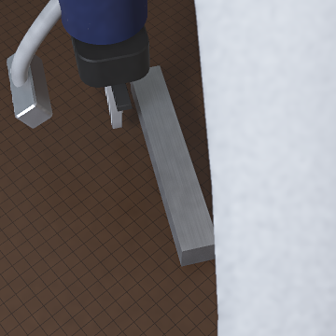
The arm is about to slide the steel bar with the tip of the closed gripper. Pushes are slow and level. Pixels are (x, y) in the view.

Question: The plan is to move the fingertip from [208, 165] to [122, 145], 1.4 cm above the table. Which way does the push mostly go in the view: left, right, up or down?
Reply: left

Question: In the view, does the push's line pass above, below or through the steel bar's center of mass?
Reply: Through it

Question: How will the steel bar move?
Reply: It slides along with almost no turn.
